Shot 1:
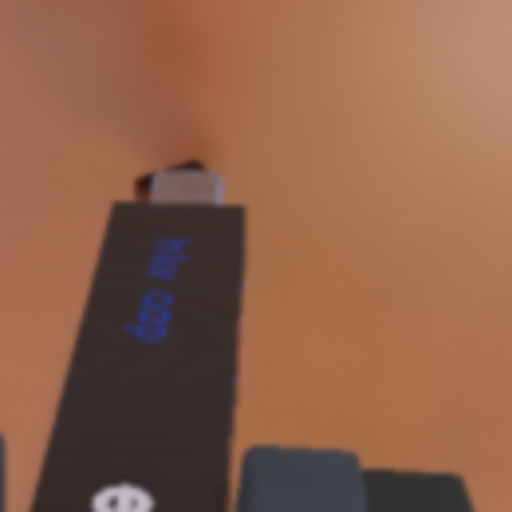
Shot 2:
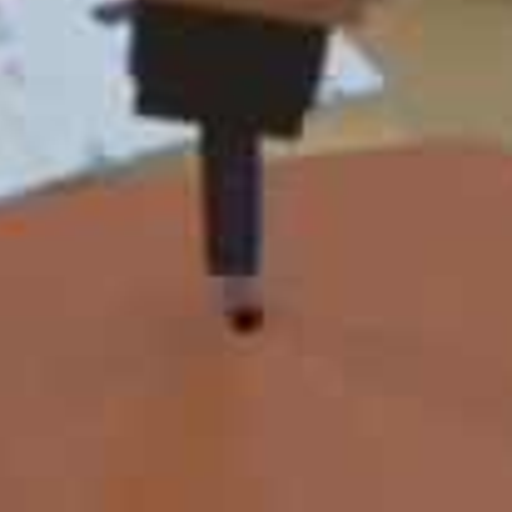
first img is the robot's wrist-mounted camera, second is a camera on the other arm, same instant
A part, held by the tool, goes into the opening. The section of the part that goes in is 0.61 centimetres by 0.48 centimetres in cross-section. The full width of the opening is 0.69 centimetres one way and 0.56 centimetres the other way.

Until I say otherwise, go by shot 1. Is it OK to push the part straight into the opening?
Not yet. Tilt the part's back end 3° right and 8° away from the camera, pivoting on its tip. Twist it 20° counterclockwise, as seen from its back end. Shift the part 1 mm left and 2 mm away from the camera. Then push it straight in.
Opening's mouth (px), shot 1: (173, 189)
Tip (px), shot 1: (188, 189)
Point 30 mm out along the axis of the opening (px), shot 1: (166, 427)
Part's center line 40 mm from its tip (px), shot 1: (143, 477)
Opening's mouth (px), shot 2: (242, 315)
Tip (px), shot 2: (233, 294)
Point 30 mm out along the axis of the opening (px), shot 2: (274, 162)
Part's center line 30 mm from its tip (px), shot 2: (230, 145)
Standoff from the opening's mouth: 3 mm
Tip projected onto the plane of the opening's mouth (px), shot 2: (231, 306)
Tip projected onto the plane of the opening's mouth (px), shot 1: (189, 172)
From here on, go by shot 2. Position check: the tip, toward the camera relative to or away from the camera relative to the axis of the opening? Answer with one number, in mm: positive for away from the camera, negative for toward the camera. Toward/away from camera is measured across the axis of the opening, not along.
+1
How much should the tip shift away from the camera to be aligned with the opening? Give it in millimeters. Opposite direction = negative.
-1
